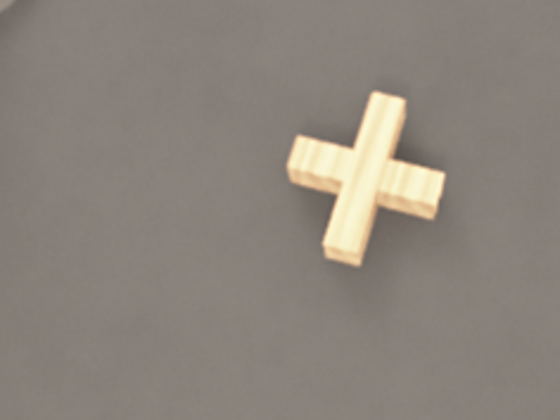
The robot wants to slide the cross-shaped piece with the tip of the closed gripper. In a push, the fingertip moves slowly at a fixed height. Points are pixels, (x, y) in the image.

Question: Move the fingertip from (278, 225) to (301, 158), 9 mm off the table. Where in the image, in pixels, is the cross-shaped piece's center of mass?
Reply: (366, 177)

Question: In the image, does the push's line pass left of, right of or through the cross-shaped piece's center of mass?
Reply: Left of it

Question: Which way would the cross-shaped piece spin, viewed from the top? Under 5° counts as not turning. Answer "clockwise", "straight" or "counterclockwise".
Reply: clockwise
